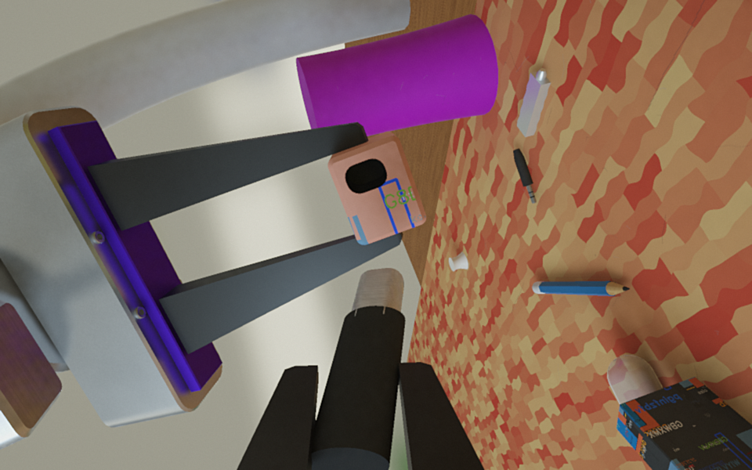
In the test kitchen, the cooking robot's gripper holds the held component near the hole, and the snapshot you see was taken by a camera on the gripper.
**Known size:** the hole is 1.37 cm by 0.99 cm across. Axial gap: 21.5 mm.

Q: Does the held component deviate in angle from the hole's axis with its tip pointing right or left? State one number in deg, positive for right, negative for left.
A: 9
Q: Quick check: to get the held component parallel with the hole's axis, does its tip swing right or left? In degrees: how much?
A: left, 9°
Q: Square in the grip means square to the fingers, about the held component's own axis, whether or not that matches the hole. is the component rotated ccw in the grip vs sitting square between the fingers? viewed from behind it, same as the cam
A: yes
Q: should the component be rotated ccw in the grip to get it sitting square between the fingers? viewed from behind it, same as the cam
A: no
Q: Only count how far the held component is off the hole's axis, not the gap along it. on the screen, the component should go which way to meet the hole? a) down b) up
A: b
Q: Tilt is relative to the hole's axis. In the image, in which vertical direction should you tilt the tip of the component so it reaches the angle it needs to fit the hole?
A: Down
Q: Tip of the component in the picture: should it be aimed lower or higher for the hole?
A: lower
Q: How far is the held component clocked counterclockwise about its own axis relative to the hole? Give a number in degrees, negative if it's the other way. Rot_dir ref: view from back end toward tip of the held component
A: -9
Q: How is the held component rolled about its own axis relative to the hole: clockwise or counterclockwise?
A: clockwise
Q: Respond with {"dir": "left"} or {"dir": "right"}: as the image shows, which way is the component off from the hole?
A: {"dir": "right"}
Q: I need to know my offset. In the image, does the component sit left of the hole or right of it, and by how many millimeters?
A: Right of it, 4.4 mm
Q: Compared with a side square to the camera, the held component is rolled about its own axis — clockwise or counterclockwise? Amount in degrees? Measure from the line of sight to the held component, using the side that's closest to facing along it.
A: counterclockwise, 21°
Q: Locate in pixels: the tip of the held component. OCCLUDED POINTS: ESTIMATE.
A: (382, 281)
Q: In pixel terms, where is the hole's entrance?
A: (366, 176)
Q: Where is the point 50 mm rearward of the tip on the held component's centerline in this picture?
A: (354, 420)
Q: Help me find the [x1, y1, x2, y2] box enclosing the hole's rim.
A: [345, 158, 387, 193]
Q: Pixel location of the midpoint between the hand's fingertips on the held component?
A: (358, 369)
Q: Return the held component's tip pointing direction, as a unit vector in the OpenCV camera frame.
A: [0.13, -0.50, 0.86]
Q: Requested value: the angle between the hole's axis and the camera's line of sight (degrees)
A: 9°
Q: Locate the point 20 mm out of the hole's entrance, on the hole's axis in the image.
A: (366, 186)
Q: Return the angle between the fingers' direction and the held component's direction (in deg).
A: 10°
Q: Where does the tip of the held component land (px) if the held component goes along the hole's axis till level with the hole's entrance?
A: (379, 258)
